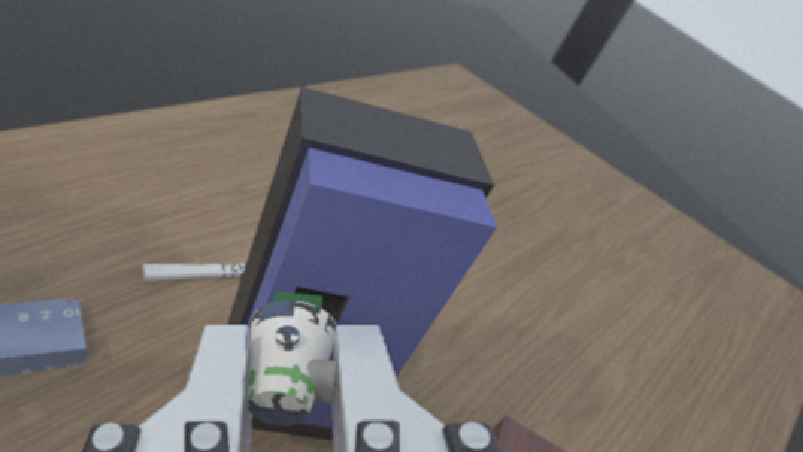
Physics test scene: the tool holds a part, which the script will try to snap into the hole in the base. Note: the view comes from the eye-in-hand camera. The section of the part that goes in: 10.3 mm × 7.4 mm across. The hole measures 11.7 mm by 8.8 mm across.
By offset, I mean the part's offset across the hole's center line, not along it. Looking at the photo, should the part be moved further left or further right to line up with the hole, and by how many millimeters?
Further right, 4.2 mm
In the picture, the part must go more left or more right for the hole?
More right
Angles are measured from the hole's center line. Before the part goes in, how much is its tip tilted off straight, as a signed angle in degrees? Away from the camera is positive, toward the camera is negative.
+6°
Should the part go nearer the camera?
No
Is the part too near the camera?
Yes
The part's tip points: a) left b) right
b
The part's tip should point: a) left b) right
a
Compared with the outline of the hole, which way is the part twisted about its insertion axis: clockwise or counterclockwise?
It's twisted counterclockwise.
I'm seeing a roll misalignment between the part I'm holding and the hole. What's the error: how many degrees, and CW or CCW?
16° CCW
